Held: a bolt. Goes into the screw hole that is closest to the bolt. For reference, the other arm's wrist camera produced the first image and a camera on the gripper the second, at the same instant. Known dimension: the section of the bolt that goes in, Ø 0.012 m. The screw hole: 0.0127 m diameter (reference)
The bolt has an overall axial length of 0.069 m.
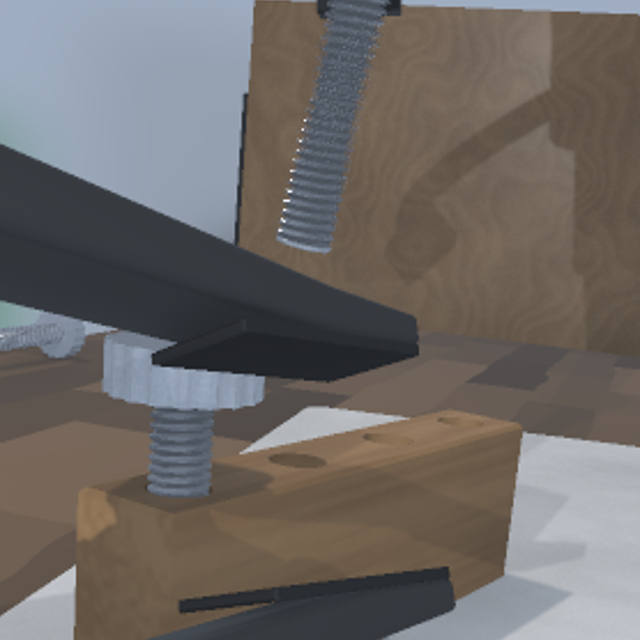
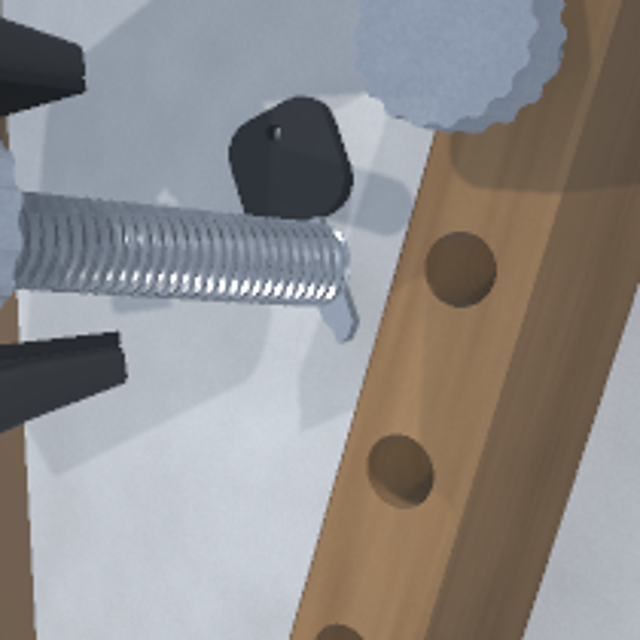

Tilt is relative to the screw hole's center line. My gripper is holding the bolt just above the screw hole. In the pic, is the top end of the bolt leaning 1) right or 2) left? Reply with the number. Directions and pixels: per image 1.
1
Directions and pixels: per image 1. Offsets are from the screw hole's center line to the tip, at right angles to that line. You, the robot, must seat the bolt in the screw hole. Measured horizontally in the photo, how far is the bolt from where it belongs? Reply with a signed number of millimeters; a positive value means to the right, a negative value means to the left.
-2 mm
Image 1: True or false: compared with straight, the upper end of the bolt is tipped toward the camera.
True
